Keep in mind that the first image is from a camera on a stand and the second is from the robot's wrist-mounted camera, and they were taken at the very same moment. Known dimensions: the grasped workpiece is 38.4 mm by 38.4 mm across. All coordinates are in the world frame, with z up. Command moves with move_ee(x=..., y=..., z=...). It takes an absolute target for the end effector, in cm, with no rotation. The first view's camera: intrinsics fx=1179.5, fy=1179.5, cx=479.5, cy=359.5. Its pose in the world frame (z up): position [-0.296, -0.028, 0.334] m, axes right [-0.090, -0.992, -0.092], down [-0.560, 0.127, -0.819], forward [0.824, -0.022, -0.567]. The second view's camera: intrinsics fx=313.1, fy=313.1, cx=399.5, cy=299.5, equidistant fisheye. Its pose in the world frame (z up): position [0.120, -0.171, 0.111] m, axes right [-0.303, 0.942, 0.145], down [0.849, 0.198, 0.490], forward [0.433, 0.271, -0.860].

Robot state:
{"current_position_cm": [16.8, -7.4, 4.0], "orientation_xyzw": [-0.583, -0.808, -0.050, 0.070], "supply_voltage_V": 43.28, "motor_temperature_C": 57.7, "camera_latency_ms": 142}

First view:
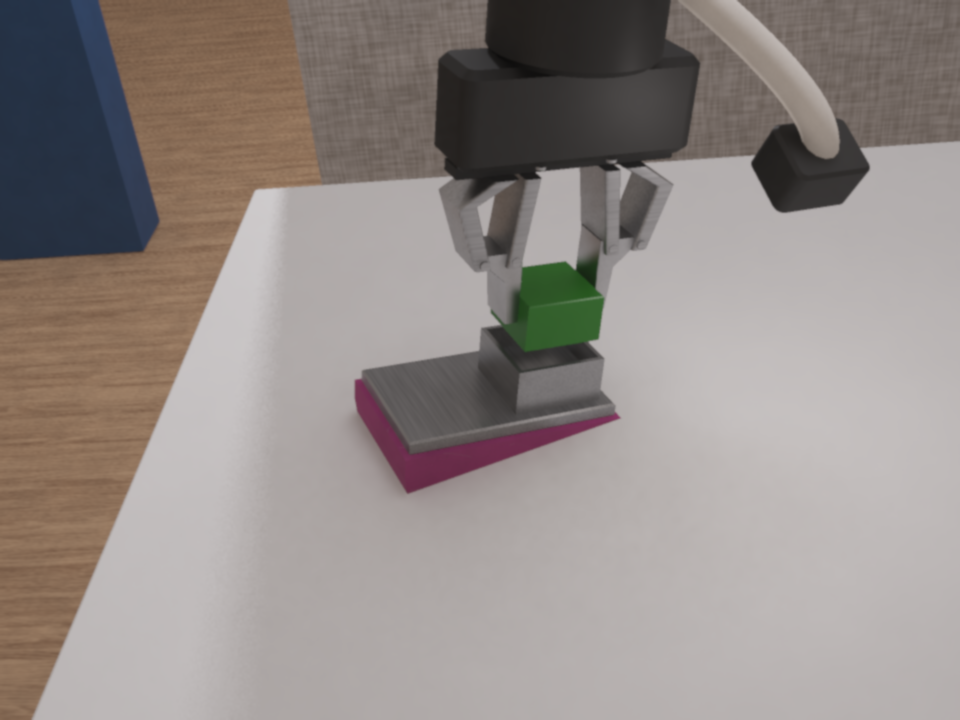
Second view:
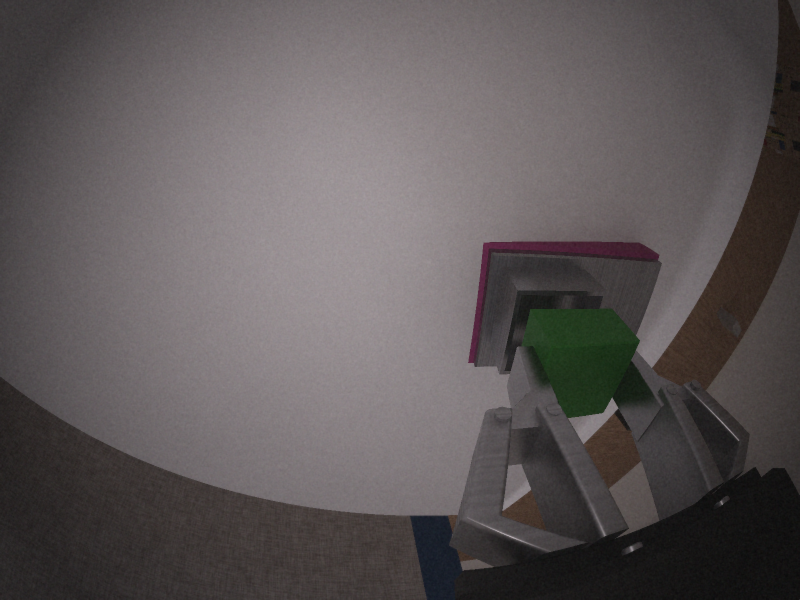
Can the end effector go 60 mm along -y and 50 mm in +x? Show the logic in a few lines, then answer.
Now at [16.8, -7.4, 4.0]
Move by [5.0, -6.0, 0.0]
x: 16.8 + 5.0 = 21.8
y: -7.4 - 6.0 = -13.4
z: 4.0 + 0.0 = 4.0
=> move_ee(x=21.8, y=-13.4, z=4.0)
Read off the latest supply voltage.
43.28 V
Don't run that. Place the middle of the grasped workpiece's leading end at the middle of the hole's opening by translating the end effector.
move_ee(x=16.8, y=-7.2, z=3.1)
